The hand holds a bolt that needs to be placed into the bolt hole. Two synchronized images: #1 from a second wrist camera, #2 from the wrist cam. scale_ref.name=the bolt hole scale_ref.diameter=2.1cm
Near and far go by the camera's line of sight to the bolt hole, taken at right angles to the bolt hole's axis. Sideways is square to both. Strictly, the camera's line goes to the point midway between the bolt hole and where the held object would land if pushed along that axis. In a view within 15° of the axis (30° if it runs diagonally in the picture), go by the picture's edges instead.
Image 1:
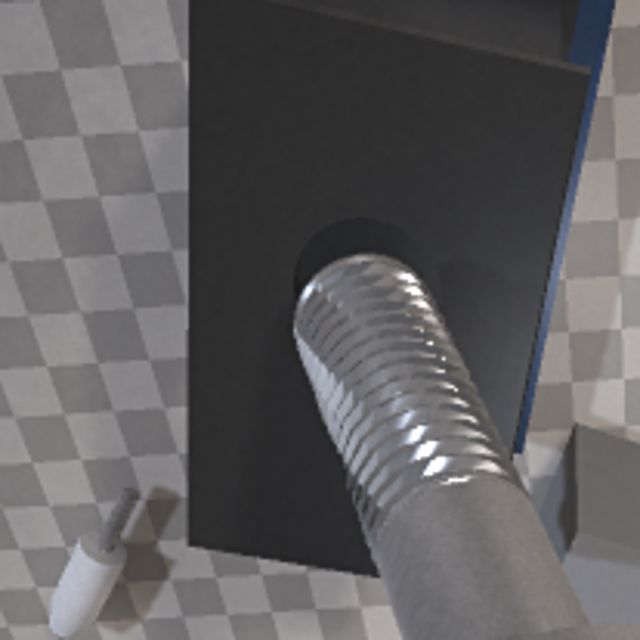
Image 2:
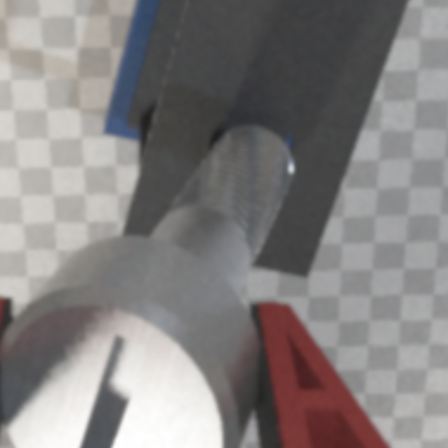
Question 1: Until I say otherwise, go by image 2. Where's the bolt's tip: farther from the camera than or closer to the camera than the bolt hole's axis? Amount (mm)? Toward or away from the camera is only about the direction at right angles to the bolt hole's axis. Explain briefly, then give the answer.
Image 2: tip at (253, 162), bolt hole at (250, 149)
Image 1: tip at (363, 316), bolt hole at (368, 293)
Let g be the gap along the axis, d the offset away from image 2's camera, and s the offset to the right in image 2
s ≈ 0.0 mm
In image 2 it looks 3.2 mm out along the axis: 0.52 g + 0.85 d = 3.2
In image 1 it looks 3.2 mm out along the axis: 0.41 g - 0.75 d + 0.53 s = 3.2
Solving: g = 6.9 mm, d = -0.5 mm
Answer: 0.5 mm closer
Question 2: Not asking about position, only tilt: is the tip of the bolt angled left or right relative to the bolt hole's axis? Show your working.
Tip at (253, 162)
50 mm back along its center line: (199, 256)
If it were straight, that would be at (281, 302)
The difference has a component of 71.5 px left
At about 5.19 px/mm, that's 71.5 / 5.19 = 13.8 mm
Its rear end leans asin(13.8 / 50) = 16° that way, so its tip points right
Answer: right
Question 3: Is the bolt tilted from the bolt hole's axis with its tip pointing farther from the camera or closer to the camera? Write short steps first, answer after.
Tip at (253, 162)
50 mm back along its center line: (199, 256)
If it were straight, that would be at (281, 302)
The difference has a component of 47.9 px closer to the camera
At about 4.32 px/mm, that's 47.9 / 4.32 = 11.1 mm
Its rear end leans asin(11.1 / 50) = 13° that way, so its tip points farther from the camera
Answer: farther
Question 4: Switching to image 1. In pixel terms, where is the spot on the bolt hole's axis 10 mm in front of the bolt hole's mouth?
(359, 323)
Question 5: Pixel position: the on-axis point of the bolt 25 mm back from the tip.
(407, 423)
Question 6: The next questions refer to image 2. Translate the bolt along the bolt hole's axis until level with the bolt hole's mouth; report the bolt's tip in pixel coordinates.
(250, 147)
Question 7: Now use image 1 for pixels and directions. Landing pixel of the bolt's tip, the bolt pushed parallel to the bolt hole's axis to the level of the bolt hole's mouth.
(369, 296)
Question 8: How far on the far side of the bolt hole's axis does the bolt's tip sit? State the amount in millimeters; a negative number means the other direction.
+0.4
